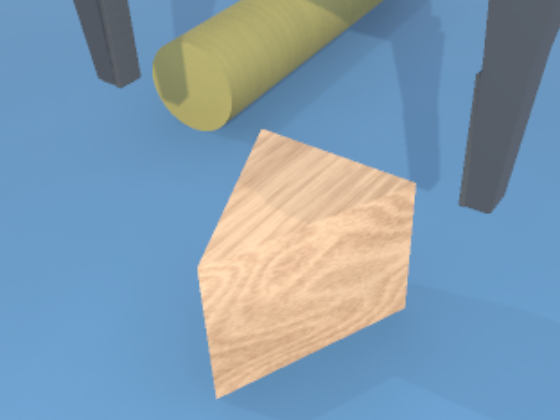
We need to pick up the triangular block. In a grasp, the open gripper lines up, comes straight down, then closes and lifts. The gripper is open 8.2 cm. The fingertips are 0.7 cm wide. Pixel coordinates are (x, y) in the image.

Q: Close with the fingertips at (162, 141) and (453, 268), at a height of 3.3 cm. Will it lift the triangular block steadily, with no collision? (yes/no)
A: yes
